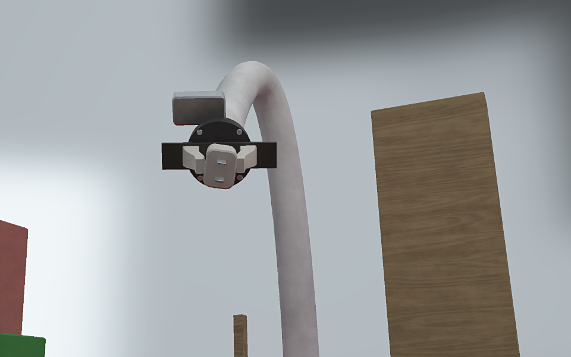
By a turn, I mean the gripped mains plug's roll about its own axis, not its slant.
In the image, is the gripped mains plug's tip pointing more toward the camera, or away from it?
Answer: Toward
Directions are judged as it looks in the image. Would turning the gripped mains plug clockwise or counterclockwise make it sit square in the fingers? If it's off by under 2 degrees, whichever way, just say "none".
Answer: Counterclockwise
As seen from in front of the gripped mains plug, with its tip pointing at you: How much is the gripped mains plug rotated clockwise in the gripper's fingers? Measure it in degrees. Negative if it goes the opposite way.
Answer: 9
